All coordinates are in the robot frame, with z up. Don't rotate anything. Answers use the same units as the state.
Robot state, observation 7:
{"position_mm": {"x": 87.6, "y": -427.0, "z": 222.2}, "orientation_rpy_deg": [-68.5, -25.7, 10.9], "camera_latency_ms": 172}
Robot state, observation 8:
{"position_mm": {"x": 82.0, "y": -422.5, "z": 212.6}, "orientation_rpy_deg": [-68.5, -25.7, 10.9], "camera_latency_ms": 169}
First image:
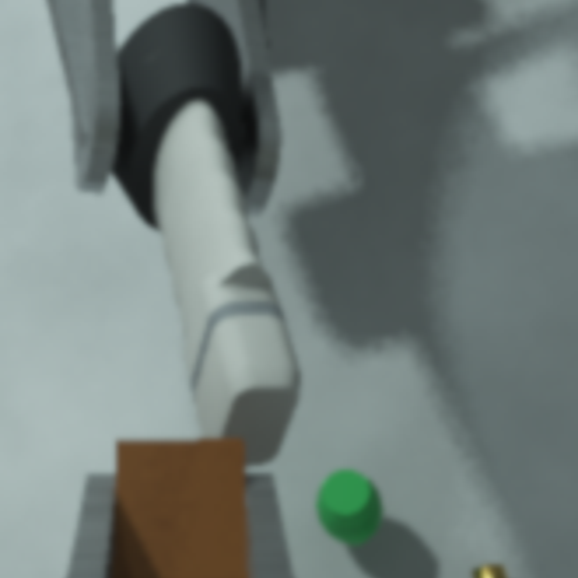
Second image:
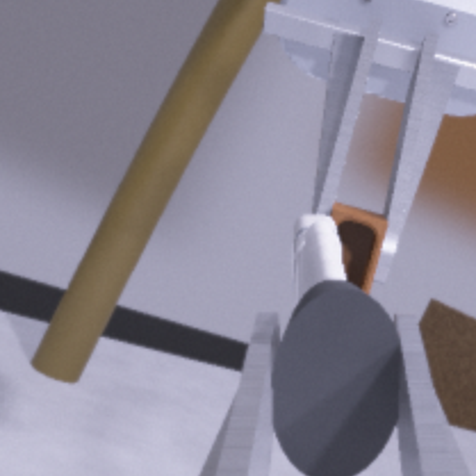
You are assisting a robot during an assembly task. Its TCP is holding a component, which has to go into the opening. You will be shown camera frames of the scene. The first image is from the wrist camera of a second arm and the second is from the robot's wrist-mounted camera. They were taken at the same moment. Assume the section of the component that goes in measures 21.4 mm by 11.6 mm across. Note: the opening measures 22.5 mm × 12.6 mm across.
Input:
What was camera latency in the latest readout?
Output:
169 ms
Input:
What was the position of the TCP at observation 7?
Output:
{"x": 87.6, "y": -427.0, "z": 222.2}
